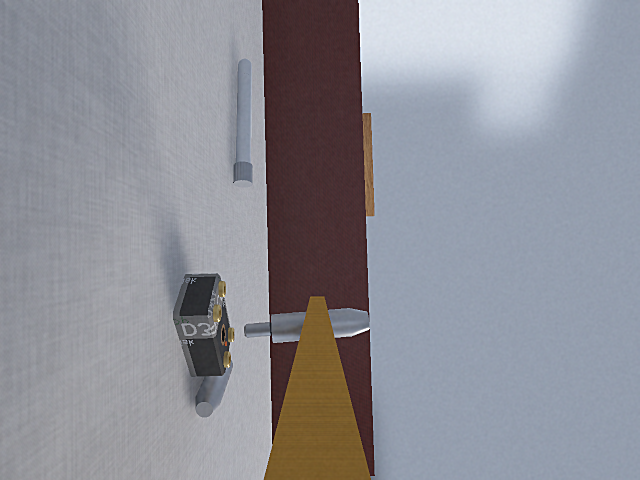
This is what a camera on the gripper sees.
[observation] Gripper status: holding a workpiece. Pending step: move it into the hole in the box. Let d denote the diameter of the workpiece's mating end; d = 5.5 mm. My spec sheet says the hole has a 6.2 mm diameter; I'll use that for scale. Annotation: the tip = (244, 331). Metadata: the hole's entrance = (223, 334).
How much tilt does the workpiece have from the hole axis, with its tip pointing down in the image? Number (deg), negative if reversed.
+3
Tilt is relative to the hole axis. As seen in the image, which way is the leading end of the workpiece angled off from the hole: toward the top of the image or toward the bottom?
bottom
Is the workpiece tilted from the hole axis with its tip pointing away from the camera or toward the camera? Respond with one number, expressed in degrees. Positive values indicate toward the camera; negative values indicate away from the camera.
+2
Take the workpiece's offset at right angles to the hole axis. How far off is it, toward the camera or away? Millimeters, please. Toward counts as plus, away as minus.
+12.0 mm
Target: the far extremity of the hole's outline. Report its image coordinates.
(224, 334)
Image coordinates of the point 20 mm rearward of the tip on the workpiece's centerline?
(294, 326)
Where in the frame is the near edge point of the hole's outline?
(221, 334)
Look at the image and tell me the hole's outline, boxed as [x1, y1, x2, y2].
[221, 327, 224, 342]
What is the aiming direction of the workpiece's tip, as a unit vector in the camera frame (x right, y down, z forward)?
[-1.00, 0.07, -0.06]
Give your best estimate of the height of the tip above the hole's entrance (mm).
10.9
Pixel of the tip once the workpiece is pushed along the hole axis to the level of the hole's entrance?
(217, 331)
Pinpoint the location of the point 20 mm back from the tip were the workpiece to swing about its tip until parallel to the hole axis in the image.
(294, 329)
